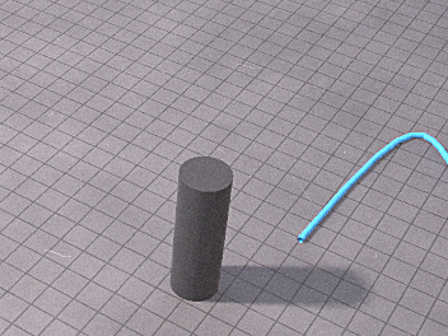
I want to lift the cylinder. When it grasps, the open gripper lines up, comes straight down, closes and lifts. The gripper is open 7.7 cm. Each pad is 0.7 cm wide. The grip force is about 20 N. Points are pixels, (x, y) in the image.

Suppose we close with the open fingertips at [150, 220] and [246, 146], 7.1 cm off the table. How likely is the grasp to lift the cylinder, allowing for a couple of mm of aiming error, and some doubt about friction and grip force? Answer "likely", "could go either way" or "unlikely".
likely
